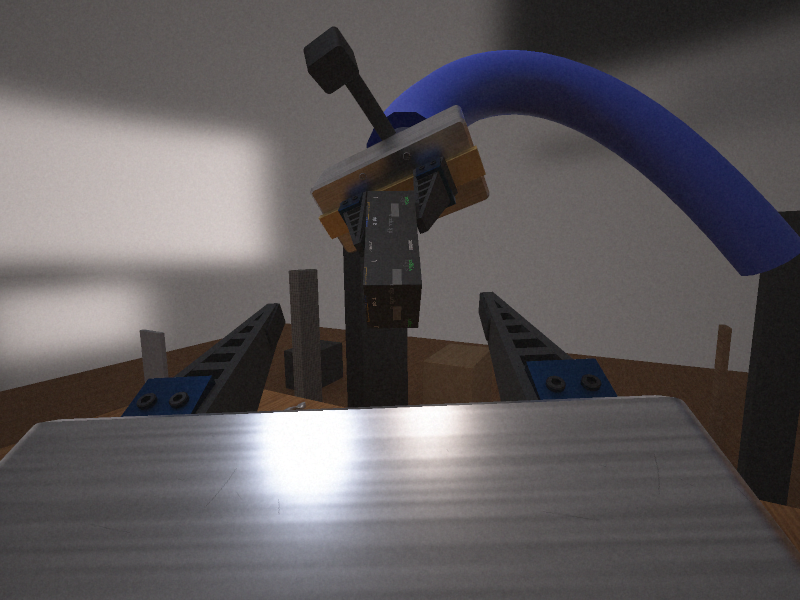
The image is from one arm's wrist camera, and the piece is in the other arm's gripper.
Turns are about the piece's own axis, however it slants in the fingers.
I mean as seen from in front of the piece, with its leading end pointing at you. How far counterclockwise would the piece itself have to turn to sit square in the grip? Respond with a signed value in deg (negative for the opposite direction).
26
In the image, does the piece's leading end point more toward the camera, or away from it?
Toward
